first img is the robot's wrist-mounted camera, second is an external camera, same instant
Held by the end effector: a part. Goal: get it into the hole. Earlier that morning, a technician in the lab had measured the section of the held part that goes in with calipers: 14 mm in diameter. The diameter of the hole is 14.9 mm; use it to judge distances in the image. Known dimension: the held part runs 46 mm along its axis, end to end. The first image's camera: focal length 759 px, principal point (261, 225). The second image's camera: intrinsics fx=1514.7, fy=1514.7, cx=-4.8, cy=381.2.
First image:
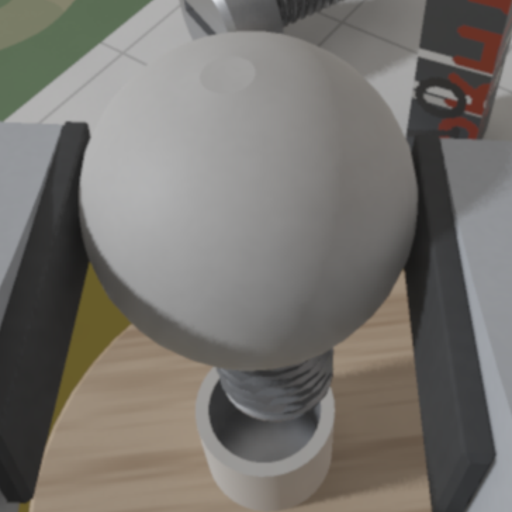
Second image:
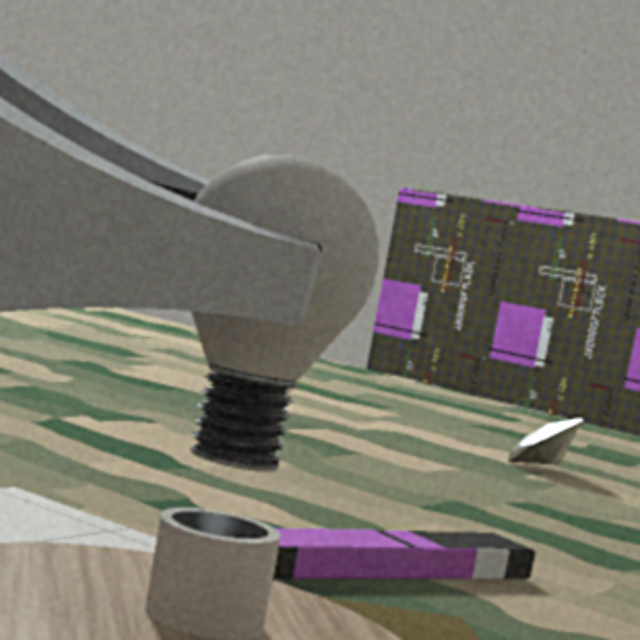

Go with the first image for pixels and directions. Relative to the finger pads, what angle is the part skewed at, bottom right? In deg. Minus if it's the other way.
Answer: +6
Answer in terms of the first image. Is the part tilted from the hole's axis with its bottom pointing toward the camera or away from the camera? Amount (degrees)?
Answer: toward, 2 degrees
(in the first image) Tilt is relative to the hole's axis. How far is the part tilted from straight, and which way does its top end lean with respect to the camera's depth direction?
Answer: 2 degrees, top end away from the camera
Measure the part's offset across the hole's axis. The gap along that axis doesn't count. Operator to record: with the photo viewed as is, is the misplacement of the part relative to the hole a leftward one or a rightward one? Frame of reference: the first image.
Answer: Rightward
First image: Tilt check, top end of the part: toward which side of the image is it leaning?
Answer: Left
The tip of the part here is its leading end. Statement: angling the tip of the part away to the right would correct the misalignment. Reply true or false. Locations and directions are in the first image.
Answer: false
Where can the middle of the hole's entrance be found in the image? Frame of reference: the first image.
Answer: (264, 407)
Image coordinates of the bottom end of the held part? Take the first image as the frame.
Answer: (277, 370)
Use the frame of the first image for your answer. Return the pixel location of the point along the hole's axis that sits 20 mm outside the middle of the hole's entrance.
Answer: (256, 334)
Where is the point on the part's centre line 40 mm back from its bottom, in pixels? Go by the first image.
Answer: (237, 131)
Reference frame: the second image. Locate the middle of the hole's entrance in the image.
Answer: (220, 524)
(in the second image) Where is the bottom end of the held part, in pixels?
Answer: (233, 461)
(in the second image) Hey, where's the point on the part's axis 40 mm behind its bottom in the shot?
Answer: (289, 196)
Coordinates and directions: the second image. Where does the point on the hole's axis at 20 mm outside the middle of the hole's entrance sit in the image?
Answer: (242, 396)
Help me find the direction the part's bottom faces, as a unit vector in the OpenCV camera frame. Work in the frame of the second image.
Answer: [-0.18, 0.98, 0.12]
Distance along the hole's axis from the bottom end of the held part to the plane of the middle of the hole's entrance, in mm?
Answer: 10.4 mm
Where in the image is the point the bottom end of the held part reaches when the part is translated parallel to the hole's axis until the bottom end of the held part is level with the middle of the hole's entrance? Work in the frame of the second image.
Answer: (222, 527)
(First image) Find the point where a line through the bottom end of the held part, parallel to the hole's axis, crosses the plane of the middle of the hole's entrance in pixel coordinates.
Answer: (279, 404)
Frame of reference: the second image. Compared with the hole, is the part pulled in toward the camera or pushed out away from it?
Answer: Pulled in
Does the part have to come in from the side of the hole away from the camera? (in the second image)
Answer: No
